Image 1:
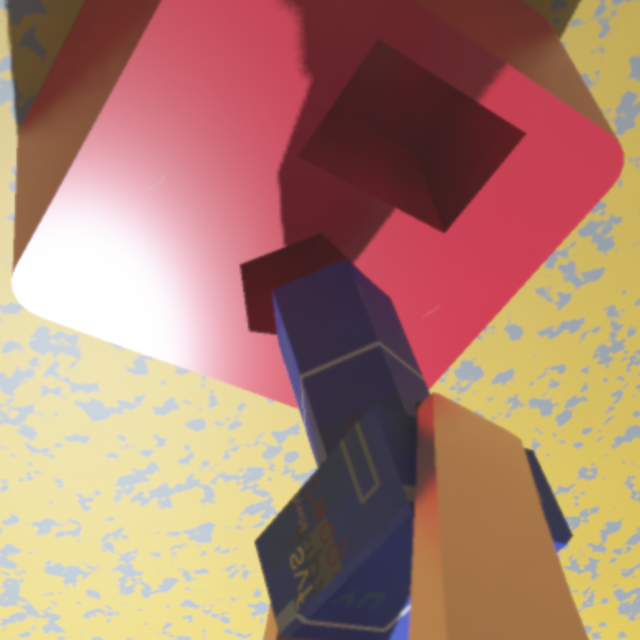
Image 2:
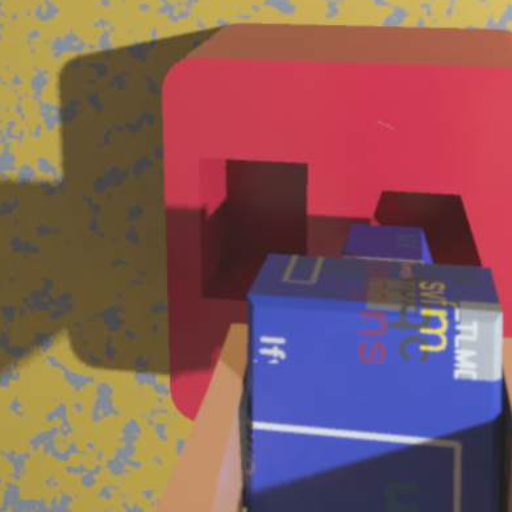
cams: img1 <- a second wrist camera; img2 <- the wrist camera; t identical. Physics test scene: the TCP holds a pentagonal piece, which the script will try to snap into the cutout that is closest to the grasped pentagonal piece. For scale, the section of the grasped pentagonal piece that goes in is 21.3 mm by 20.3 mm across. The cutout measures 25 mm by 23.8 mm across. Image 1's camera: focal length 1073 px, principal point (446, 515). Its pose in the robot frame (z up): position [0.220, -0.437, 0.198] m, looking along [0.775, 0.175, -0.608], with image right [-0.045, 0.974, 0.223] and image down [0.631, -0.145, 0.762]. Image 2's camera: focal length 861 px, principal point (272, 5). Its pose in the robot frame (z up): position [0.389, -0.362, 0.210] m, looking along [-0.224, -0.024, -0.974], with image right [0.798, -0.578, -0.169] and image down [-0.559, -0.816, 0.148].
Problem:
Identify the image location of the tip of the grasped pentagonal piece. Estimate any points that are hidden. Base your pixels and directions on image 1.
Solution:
(326, 306)

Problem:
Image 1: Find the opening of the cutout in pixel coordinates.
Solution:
(303, 292)

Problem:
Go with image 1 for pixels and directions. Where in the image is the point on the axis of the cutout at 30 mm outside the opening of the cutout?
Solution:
(329, 408)

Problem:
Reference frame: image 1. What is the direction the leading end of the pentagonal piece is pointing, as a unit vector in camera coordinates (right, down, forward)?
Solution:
[-0.31, -0.79, 0.53]

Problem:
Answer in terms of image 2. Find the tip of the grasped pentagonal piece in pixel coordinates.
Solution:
(385, 271)

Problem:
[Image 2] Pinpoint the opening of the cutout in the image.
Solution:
(419, 242)

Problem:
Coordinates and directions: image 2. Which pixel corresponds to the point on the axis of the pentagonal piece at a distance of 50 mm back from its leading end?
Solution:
(373, 397)

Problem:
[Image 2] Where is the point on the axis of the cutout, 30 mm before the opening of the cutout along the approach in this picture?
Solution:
(419, 317)

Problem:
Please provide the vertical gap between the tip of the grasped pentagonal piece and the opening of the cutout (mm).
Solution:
11.5 mm

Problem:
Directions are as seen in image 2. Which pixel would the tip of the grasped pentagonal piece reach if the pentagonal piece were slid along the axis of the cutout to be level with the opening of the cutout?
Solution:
(388, 246)

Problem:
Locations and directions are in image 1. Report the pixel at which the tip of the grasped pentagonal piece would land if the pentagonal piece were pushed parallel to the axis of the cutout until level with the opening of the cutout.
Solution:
(316, 264)

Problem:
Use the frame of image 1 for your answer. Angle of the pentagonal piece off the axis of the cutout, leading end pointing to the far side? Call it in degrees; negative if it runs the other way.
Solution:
-5

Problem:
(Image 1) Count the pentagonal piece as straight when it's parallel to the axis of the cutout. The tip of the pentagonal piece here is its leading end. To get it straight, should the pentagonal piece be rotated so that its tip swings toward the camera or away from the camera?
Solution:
Away from the camera

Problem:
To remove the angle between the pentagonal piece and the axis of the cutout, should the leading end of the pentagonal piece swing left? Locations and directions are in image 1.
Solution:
no

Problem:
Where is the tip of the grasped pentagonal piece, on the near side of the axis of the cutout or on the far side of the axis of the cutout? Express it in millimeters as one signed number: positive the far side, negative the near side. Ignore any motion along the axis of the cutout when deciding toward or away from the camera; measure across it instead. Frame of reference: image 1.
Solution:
-5.5

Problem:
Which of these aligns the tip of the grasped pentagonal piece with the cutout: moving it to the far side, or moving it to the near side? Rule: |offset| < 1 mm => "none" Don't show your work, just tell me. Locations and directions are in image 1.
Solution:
far side
